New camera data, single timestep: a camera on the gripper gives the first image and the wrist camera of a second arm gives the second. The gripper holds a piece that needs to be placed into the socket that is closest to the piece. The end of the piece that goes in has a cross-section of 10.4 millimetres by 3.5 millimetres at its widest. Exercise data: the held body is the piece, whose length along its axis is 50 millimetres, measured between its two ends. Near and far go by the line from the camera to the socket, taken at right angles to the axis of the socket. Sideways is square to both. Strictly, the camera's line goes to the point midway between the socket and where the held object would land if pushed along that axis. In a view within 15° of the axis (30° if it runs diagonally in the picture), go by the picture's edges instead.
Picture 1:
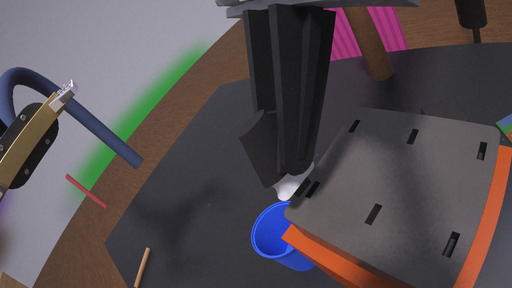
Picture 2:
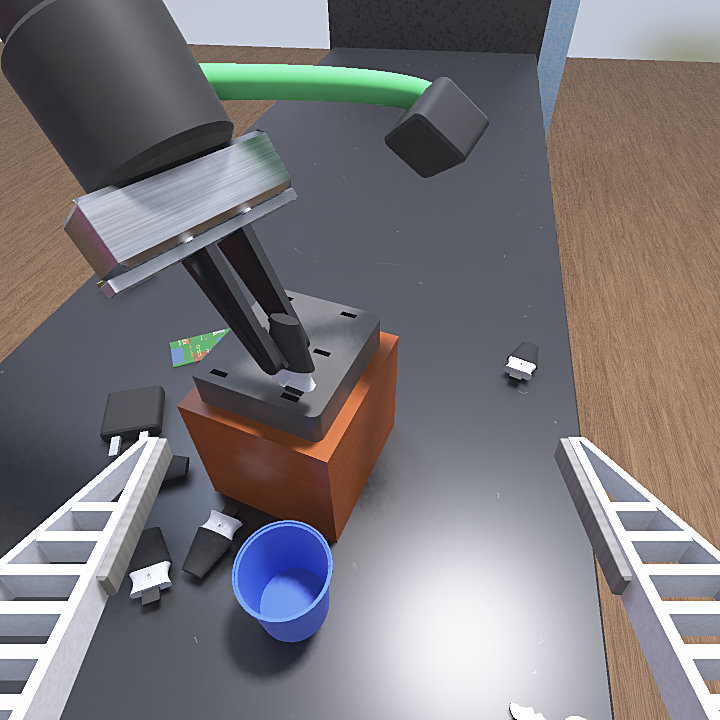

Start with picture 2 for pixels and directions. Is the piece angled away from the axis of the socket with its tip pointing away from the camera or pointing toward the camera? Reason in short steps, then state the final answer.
If it were straight, the piece would be seen about 42° from end-on
It's seen about 44° from end-on
Its back end leans 44 - 42 = 2° away from the camera, so its tip points toward the camera
So: Toward
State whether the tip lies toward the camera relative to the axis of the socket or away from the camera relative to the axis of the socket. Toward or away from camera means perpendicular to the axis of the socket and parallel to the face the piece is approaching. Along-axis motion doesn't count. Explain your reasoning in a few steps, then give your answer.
Picture 2: tip at (294, 391), socket at (290, 397)
Picture 1: tip at (302, 188), socket at (312, 189)
Let g be the gap along the axis, d the offset away from picture 2's camera, and s the offset to the right in picture 2
s ≈ 3.1 mm
In picture 2 it looks 2.6 mm out along the axis: 0.66 g + 0.75 d - 0.01 s = 2.6
In picture 1 it looks 3.5 mm out along the axis: 0.67 g - 0.37 d - 0.65 s = 3.5
Solving: g = 6.8 mm, d = -2.5 mm
So: Toward
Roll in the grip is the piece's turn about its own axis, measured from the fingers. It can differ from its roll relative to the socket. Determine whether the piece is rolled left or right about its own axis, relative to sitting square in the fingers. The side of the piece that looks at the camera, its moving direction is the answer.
Right
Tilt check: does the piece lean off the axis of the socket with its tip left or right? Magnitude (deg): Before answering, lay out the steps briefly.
Tip at (294, 391)
30 mm back along its center line: (289, 350)
If it were straight, that would be at (287, 351)
The difference has a component of 1.3 px right
At about 2.04 px/mm, that's 1.3 / 2.04 = 0.6 mm
Its back end leans asin(0.6 / 30) = 1° that way, so its tip points left
So: Left, 1°
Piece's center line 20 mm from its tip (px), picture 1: (285, 166)
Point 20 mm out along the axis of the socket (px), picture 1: (295, 167)
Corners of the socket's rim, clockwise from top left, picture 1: (315, 180), (320, 182), (309, 198), (304, 196)
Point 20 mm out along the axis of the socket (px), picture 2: (285, 372)
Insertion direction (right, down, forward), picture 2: [0.02, 0.71, 0.71]
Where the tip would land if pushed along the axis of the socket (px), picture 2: (296, 399)
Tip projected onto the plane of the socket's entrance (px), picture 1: (308, 195)
